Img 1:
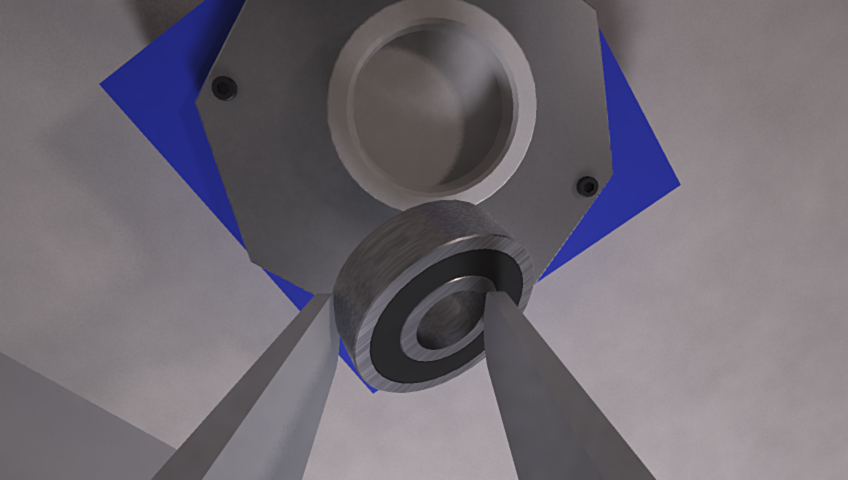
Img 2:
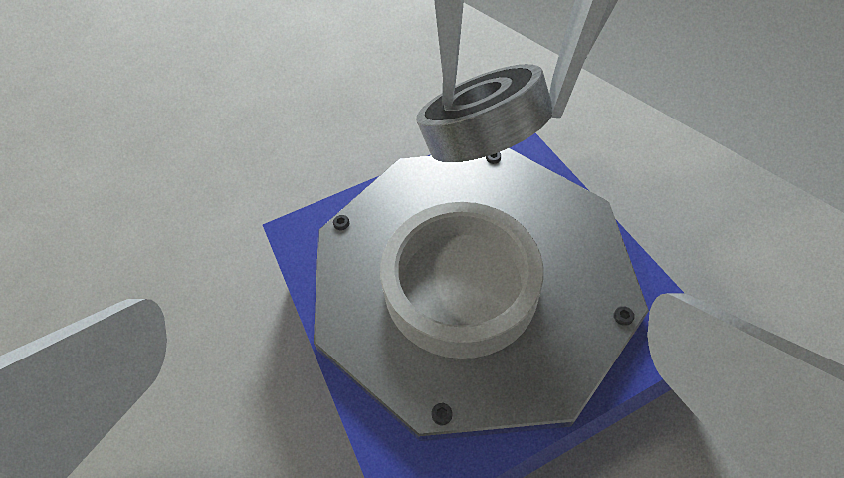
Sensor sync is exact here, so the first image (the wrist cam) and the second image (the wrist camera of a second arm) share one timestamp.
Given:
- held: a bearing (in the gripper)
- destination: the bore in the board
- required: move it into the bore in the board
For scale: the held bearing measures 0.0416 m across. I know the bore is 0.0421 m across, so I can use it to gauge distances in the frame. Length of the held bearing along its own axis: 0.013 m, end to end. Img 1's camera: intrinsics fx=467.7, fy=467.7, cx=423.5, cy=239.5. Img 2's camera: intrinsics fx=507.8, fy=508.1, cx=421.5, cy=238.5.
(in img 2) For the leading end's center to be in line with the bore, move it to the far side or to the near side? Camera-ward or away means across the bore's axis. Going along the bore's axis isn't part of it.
Near side

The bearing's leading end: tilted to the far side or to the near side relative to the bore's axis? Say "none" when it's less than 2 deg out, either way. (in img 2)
Near side

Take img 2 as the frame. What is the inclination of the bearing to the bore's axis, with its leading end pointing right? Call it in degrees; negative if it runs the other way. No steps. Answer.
22

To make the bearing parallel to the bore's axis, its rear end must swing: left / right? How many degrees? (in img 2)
22 deg right

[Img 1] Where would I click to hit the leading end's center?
(422, 282)

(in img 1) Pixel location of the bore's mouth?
(434, 112)

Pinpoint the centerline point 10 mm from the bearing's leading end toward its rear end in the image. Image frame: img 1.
(444, 312)

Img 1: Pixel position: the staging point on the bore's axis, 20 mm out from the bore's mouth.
(445, 113)

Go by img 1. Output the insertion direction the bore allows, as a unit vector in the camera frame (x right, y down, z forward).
[-0.10, -0.27, 0.96]

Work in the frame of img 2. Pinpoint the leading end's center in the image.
(489, 129)

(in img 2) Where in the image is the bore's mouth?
(461, 265)

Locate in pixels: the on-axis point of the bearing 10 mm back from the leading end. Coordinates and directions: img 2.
(479, 101)

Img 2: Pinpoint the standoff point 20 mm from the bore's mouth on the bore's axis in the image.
(461, 230)

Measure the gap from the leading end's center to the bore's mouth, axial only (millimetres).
27.2

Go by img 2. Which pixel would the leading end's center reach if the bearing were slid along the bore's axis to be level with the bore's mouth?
(486, 184)

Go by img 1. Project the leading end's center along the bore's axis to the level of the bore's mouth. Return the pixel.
(412, 246)

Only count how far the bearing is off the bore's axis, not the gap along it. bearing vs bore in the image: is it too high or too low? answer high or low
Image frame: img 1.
low
